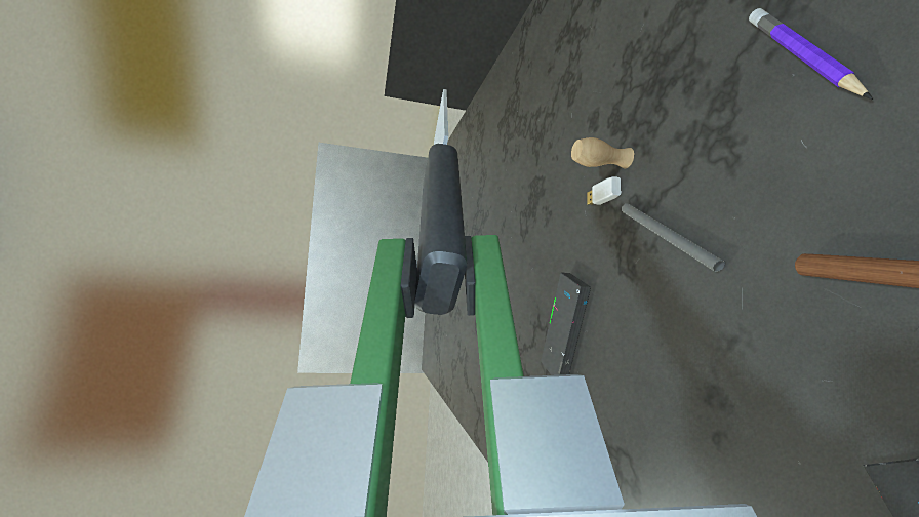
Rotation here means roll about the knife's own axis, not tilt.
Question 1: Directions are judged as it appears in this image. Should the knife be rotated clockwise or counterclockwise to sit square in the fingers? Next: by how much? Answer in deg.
Counterclockwise, 14°
